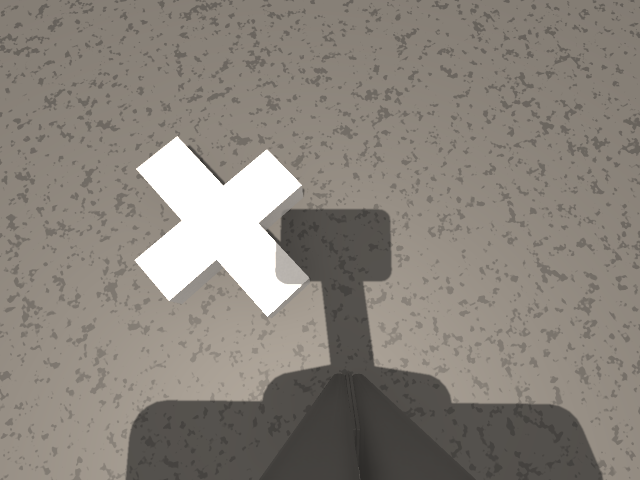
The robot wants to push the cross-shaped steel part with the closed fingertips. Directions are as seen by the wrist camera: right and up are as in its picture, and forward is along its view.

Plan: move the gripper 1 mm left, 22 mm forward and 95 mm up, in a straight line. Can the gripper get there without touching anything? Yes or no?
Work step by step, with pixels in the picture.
Path of the gripper's tip: (348, 387) to (342, 114)
Height above the table: 9 mm to 9 mm
Nothing is in the way.
Answer: Yes
